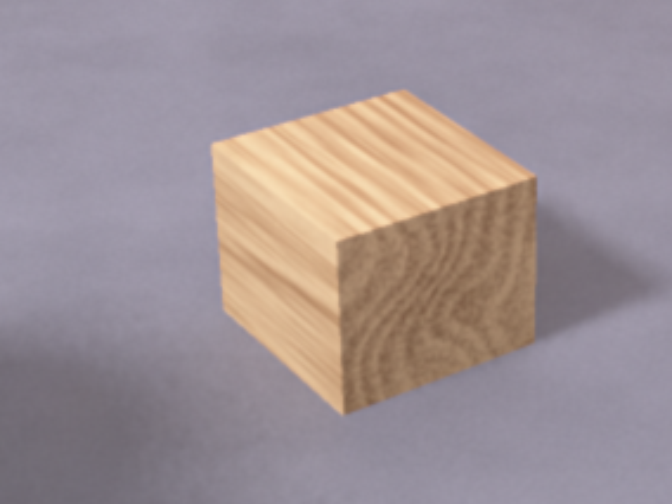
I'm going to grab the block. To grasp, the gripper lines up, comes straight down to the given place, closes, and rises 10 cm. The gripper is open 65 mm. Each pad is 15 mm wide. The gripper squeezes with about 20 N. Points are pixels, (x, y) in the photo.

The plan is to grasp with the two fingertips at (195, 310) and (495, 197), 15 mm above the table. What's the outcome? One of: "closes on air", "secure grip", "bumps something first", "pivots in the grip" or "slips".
secure grip
